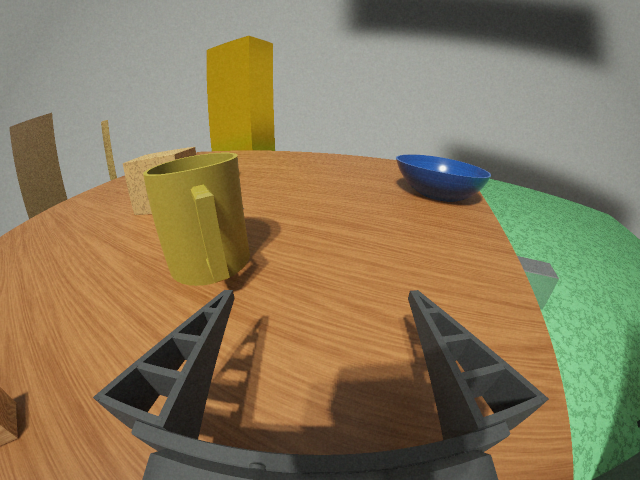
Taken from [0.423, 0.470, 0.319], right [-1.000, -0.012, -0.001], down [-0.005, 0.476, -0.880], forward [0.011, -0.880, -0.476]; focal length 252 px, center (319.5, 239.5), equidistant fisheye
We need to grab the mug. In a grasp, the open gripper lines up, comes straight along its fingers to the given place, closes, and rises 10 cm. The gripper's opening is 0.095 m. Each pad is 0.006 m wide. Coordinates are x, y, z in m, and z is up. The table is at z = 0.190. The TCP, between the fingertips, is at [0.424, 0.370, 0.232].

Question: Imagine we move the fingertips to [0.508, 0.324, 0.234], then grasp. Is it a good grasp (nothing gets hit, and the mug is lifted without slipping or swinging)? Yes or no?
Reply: Yes
